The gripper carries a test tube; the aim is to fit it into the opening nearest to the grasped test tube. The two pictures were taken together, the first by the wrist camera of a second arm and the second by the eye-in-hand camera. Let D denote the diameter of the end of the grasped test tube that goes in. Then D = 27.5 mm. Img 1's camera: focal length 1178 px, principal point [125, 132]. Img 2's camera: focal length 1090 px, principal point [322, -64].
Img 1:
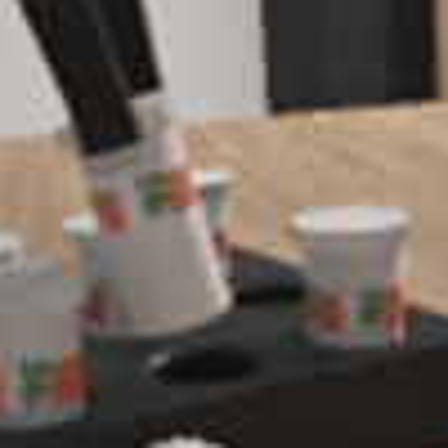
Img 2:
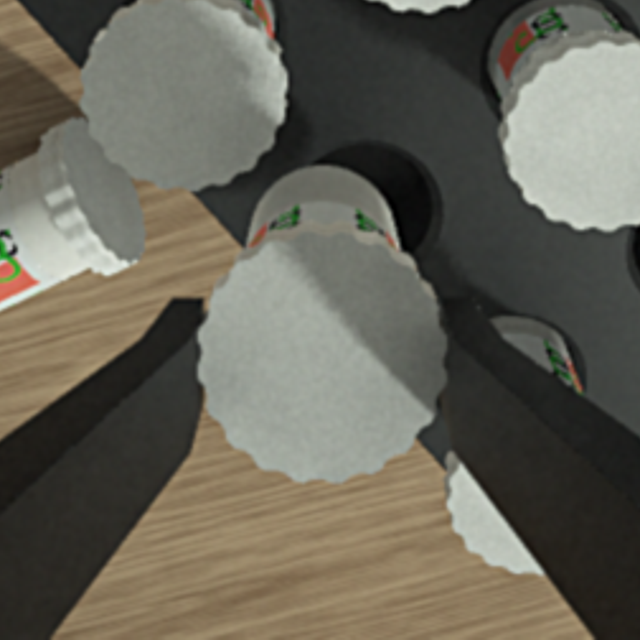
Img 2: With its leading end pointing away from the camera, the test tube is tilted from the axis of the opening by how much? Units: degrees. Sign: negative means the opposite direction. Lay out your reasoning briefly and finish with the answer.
If it were straight, the test tube would be seen about 29° from end-on
It's seen about 15° from end-on
Its back end leans 29 - 15 = 14° towards the camera, so its leading end points away from the camera
Answer: 14
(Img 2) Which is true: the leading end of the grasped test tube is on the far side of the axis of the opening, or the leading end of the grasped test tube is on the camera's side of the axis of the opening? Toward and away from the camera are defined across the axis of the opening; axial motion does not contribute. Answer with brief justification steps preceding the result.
Img 2: leading end at [322, 237], opening at [362, 214]
Img 1: leading end at [182, 319], opening at [204, 364]
Let g be the gap along the axis, d the offset away from img 2's camera, and s the offset to the right in img 2
s ≈ -8.2 mm
In img 2 it looks 3.5 mm out along the axis: 0.47 g + 0.88 d + 0.03 s = 3.5
In img 1 it looks 12.0 mm out along the axis: 0.95 g - 0.05 d + 0.31 s = 12.0
Solving: g = 15.1 mm, d = -3.8 mm
Answer: Camera's side
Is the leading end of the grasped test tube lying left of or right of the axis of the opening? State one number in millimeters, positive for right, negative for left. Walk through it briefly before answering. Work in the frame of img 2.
Leading end at [322, 237], opening at [362, 214]
Gap along the axis ≈ 15.2 mm
Pushed straight in, it lands at [322, 199]
Its miss has a component of 40.0 px left
Scale that way ≈ 4.89 px/mm
Offset = 40.0 / 4.89 = 8.2 mm
Answer: -8.2
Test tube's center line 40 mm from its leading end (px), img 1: [136, 178]
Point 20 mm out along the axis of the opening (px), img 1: [199, 293]
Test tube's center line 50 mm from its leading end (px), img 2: [322, 332]
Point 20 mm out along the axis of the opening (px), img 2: [367, 266]
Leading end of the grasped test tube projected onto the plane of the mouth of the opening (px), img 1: [186, 374]
